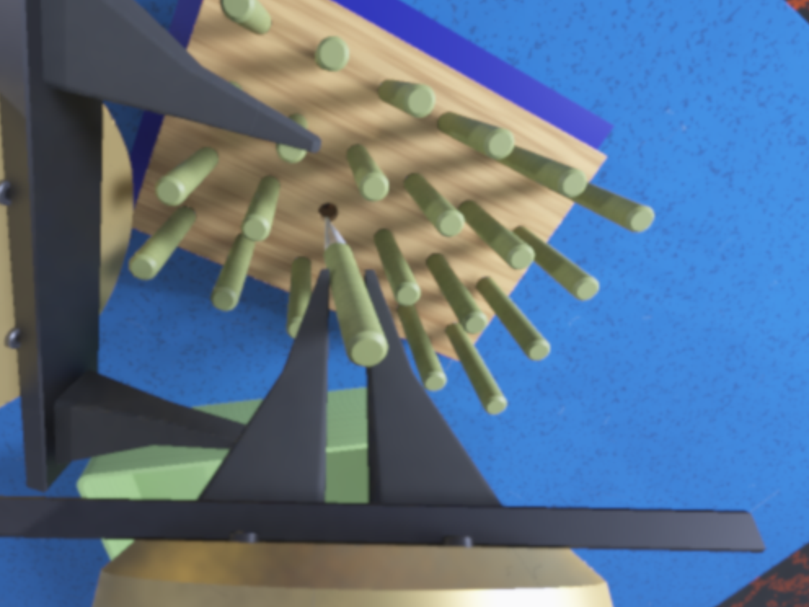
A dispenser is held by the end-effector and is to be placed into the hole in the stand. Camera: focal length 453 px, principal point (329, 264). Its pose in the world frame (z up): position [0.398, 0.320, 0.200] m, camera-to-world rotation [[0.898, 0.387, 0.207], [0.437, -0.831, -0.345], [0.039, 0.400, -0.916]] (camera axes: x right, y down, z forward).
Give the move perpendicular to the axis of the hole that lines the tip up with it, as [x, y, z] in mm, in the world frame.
[1.9, -1.5, 0.0]
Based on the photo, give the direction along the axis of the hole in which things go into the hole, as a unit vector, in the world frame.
[0.00, 0.00, -1.00]
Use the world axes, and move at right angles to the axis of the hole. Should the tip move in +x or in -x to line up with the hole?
+x
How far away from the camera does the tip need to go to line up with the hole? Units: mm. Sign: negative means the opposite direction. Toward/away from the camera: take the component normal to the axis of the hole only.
2.3
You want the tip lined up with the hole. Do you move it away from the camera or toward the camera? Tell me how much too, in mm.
away, 2.3 mm
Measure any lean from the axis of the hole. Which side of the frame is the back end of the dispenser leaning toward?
Right
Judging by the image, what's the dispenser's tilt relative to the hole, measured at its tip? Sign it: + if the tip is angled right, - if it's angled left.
-3°
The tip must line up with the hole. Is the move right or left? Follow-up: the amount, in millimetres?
right, 0.8 mm
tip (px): (326, 219)
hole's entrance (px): (328, 212)
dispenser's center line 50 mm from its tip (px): (345, 281)
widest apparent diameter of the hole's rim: 21 px
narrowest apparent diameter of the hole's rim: 20 px
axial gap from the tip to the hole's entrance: 15.0 mm
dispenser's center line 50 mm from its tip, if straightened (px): (333, 282)
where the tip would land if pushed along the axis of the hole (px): (325, 207)
